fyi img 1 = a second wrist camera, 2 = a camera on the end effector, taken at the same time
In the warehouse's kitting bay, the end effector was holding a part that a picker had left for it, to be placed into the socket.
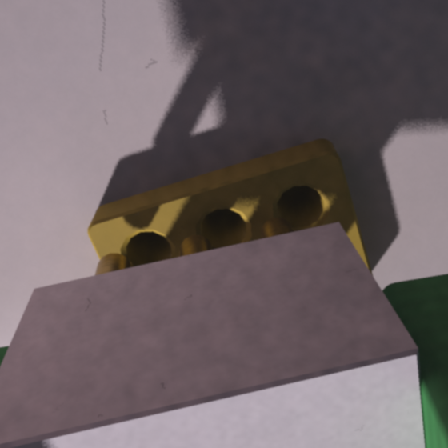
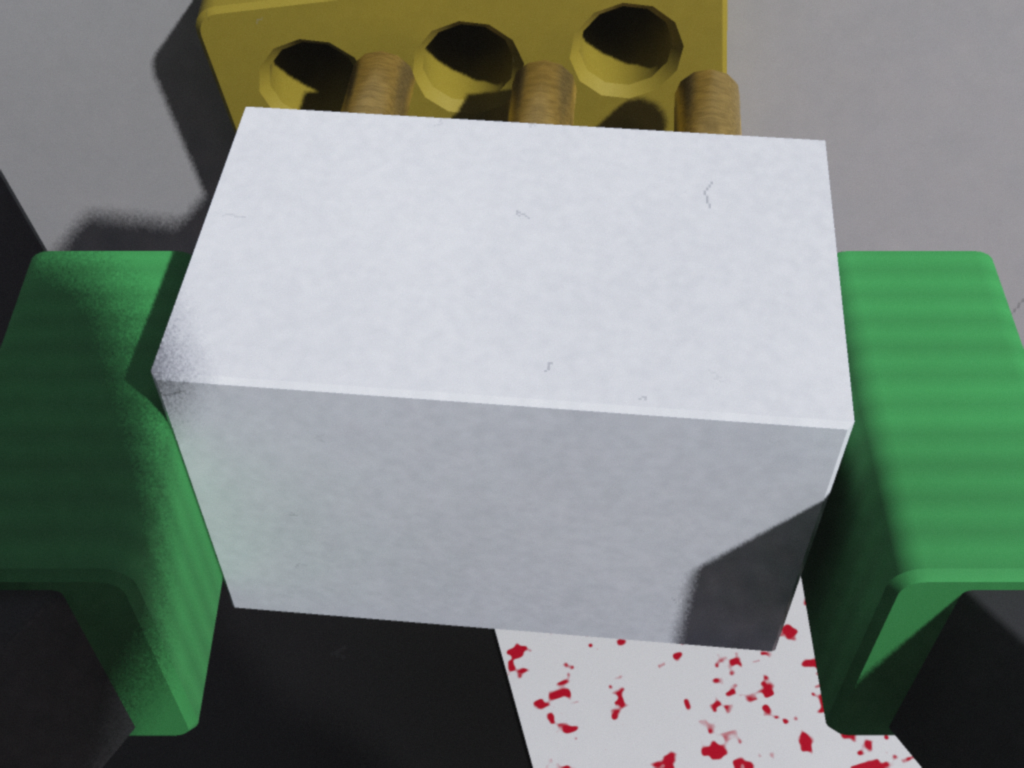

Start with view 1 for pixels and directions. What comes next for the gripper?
Swing the part's back end 5 degrees left, pivoting on its leading end. Roll it 7 degrees counterclockwise, as seen from its back end. Move the part 4.7 mm right and 1.6 mm toward the camera. Then push it straight in.
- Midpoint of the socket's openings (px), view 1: (236, 264)
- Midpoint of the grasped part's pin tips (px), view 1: (204, 284)
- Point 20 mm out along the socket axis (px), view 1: (238, 358)
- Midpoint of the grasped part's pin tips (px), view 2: (542, 150)
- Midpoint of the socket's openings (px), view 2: (479, 131)
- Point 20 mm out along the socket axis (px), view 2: (475, 316)
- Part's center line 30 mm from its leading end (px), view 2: (506, 462)
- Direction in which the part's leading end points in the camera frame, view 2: [0.09, -0.77, 0.63]
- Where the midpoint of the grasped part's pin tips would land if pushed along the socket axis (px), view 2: (542, 126)
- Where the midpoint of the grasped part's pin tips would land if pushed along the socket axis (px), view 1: (205, 273)
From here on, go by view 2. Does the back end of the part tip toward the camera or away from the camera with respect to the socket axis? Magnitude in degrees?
0 degrees
